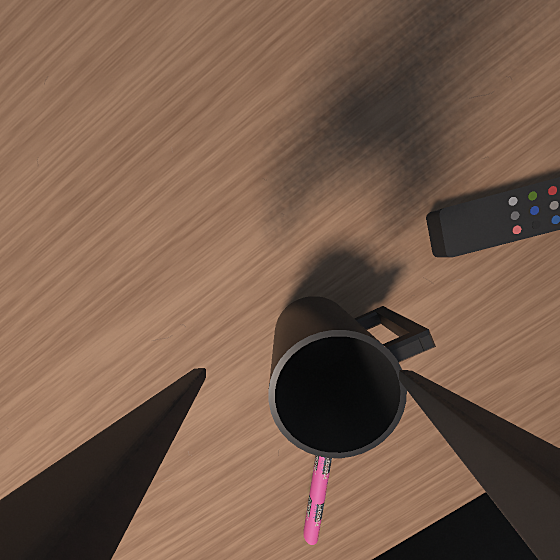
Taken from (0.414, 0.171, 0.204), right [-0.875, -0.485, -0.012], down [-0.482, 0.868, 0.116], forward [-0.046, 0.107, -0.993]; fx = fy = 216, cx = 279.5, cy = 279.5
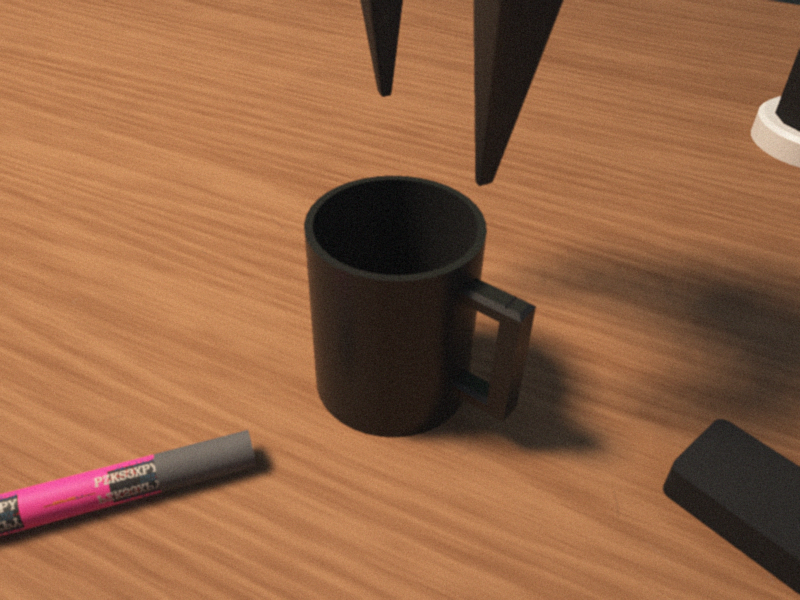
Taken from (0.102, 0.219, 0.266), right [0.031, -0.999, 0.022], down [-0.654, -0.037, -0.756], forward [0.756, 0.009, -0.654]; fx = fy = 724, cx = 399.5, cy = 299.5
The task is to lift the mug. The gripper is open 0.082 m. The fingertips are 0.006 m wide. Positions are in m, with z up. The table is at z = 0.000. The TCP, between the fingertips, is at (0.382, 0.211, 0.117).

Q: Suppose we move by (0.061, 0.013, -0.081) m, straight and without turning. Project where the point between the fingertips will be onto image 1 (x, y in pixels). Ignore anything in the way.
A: (217, 296)

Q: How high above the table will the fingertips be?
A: 0.036 m

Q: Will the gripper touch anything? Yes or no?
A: Yes

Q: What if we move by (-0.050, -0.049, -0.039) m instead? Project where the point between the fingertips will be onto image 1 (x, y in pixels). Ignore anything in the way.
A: (410, 309)

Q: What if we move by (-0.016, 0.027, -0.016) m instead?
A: (301, 414)

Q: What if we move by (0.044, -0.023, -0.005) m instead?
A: (237, 276)

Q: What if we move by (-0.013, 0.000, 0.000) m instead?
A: (328, 388)

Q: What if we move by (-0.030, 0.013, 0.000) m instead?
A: (346, 430)

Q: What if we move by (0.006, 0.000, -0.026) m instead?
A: (288, 343)

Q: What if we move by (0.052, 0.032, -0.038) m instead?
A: (196, 342)
